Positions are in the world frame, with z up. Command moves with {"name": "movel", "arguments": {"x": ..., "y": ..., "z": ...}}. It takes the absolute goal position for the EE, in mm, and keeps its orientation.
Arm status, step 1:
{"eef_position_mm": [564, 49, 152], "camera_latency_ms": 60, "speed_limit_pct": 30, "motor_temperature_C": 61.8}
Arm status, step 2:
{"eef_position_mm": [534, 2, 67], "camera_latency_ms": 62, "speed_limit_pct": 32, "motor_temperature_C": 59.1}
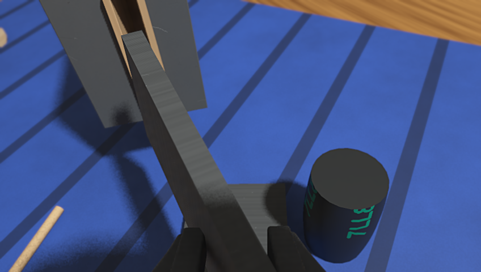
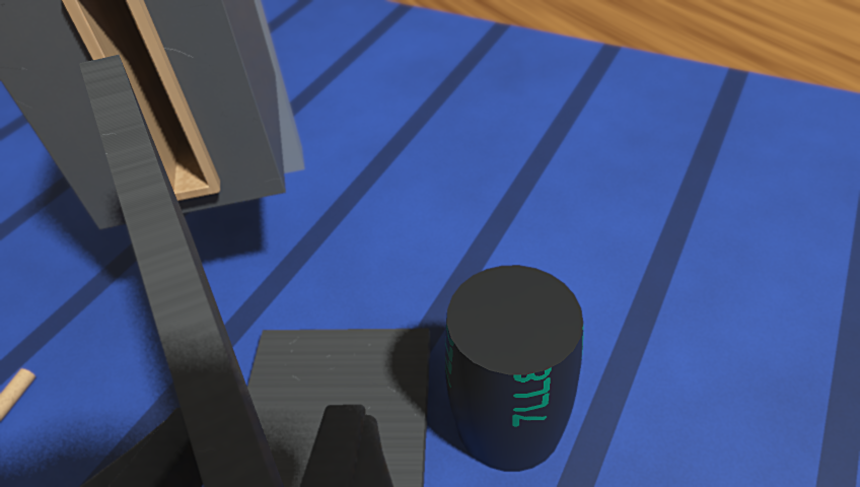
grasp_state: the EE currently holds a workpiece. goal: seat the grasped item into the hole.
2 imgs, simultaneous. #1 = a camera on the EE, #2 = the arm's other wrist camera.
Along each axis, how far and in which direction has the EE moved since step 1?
[-30, -47, -85]
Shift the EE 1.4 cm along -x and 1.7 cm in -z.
{"name": "movel", "arguments": {"x": 520, "y": 2, "z": 50}}
